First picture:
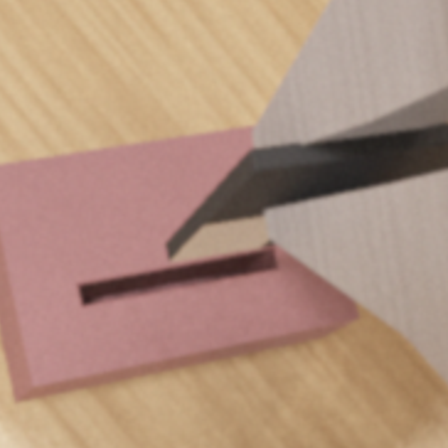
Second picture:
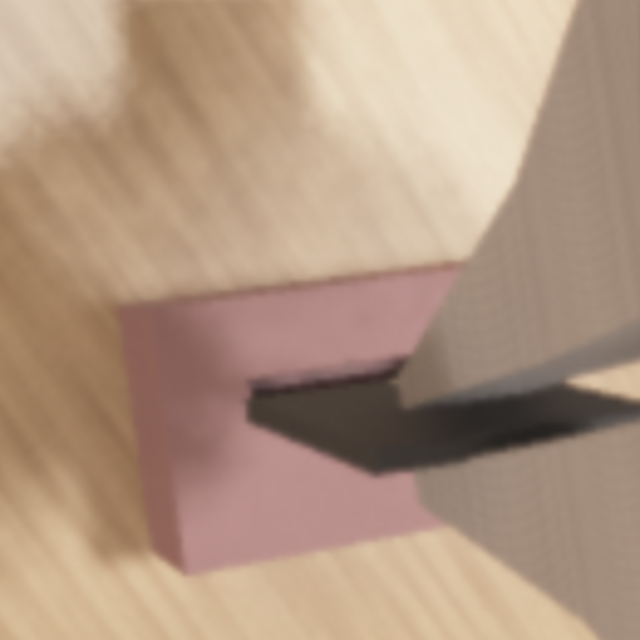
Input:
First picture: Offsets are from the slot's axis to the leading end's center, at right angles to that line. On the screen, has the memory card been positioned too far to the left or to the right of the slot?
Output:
It has been positioned too far to the right.
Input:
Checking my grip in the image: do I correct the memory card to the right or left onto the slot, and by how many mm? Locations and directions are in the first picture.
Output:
Left, 5.8 mm
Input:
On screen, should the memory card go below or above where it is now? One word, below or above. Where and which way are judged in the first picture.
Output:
below
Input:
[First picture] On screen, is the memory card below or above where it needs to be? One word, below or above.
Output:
above
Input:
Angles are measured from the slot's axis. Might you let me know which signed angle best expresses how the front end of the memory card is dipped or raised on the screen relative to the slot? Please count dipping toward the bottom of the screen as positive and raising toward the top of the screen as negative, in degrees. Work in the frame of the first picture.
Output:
+1.7°
